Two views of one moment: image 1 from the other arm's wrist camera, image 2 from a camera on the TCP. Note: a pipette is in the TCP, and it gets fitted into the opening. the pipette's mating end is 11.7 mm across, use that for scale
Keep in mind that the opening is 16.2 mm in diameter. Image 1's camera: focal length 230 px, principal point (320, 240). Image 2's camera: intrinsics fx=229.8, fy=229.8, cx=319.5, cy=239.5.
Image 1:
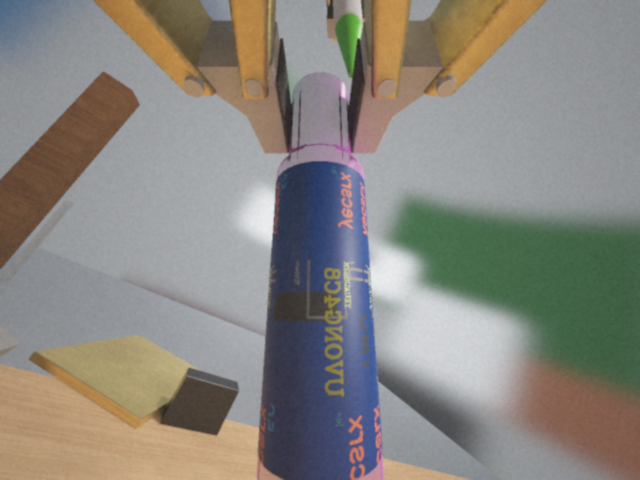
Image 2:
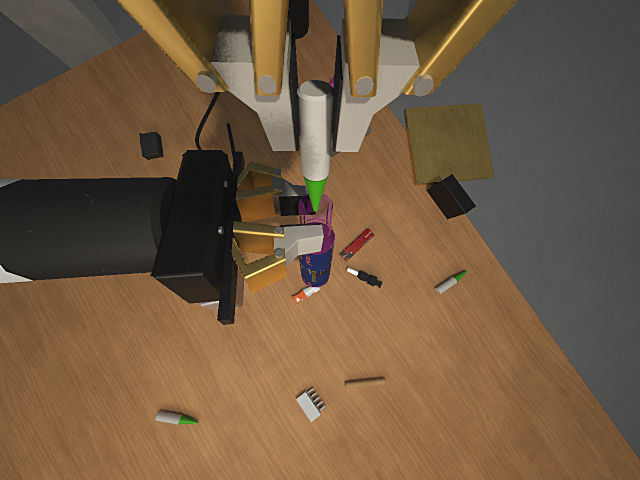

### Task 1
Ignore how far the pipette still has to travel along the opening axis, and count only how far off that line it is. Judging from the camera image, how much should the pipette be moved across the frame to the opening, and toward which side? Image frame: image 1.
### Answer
13 mm toward the left
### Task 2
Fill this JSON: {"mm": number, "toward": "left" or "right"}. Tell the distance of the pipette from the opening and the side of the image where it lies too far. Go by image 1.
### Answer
{"mm": 13, "toward": "right"}
